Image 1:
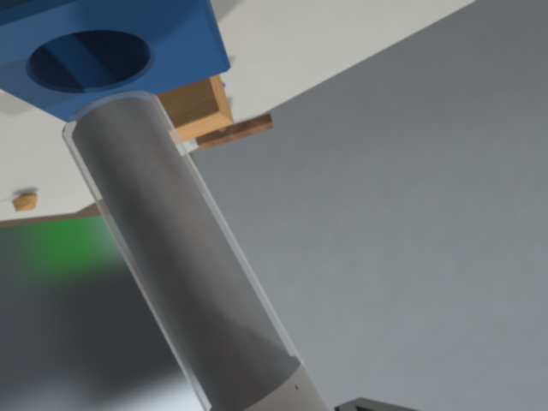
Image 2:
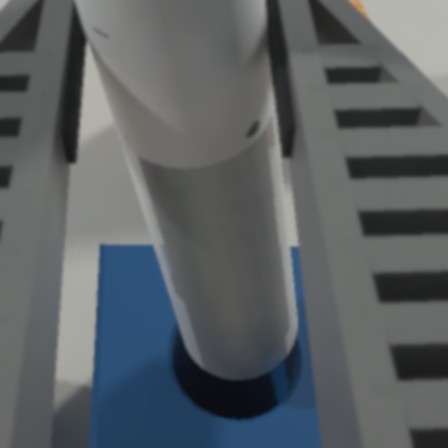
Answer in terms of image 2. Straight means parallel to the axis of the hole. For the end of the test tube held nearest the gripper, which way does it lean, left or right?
left
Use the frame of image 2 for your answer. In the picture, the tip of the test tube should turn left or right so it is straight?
left
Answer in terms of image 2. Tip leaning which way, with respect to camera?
Away from the camera.
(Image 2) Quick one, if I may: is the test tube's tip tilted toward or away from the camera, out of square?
Away
